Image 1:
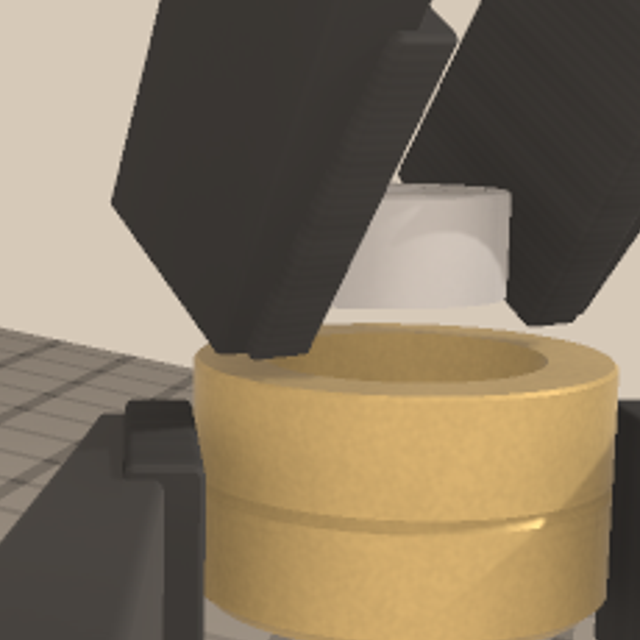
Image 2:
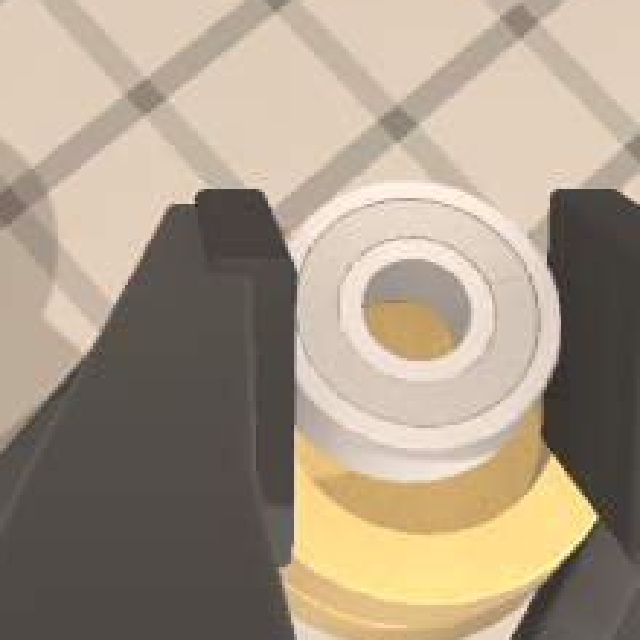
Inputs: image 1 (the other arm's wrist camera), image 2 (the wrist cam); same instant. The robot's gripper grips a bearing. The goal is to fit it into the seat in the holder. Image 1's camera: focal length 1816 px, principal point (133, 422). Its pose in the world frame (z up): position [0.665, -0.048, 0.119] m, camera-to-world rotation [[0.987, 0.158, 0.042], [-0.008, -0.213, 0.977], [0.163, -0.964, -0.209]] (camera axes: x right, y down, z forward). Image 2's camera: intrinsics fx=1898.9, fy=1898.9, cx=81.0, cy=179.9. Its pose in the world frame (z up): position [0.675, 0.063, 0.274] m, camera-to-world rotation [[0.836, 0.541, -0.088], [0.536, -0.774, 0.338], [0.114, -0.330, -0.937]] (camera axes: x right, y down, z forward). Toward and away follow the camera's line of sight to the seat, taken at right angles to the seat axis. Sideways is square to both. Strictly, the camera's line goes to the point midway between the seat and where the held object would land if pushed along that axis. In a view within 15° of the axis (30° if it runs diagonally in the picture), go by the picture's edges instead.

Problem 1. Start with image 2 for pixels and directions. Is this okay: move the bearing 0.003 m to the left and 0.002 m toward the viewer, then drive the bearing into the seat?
Not yet. That move goes the wrong way. Shift the bearing 0.003 m to the right and 0.002 m toward the viewer. Then push it straight in.
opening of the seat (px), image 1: (403, 355)
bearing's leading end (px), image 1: (366, 293)
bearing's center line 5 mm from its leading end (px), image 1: (367, 242)
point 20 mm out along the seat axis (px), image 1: (409, 151)
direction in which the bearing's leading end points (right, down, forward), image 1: [-0.01, 0.98, 0.18]
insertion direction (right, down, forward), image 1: [0.00, 0.98, 0.21]
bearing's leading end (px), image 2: (399, 348)
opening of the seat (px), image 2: (418, 396)
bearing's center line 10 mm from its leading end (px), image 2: (416, 310)
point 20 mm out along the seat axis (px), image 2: (448, 328)
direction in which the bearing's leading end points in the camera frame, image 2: [0.00, 0.44, 0.90]
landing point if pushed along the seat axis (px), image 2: (392, 368)
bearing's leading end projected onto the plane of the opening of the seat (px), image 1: (364, 353)
